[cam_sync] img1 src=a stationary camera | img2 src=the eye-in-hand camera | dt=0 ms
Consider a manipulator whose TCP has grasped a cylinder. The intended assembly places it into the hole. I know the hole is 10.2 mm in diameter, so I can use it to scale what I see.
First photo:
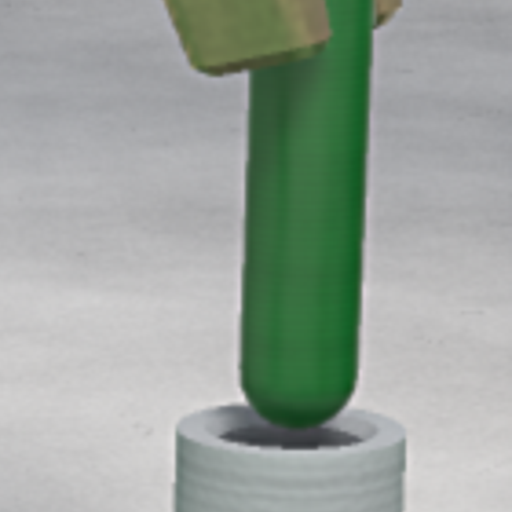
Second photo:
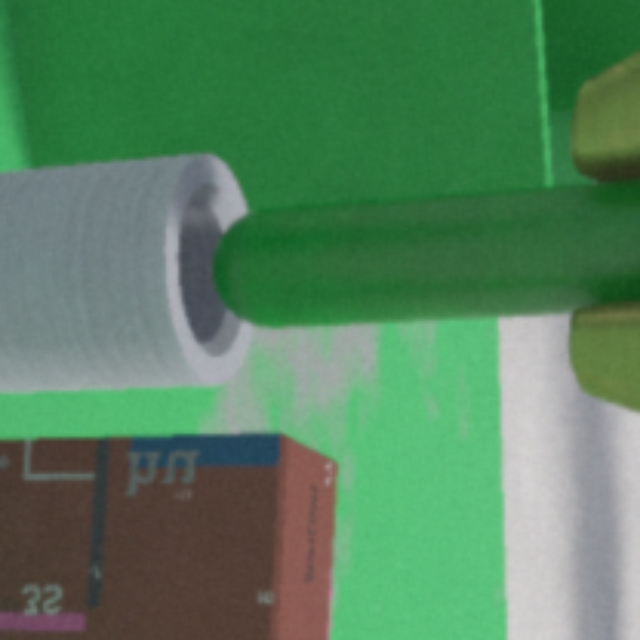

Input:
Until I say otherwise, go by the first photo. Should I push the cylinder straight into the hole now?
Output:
Yes. It's lined up and straight, so slide it straight in.
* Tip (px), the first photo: (296, 427)
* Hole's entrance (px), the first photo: (291, 428)
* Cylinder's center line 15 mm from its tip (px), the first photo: (304, 220)
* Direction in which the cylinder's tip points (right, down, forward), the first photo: [0.02, 0.96, 0.29]
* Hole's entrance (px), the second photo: (213, 270)
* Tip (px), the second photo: (217, 271)
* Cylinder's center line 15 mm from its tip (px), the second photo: (421, 259)
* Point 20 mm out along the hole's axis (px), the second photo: (489, 253)
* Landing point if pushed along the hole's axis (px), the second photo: (215, 271)
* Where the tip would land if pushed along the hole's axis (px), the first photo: (296, 429)
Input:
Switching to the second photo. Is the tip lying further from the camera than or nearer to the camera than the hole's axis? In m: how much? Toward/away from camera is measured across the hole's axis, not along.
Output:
Further, 0.0004 m
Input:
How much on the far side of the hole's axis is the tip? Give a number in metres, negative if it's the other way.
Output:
0.0004
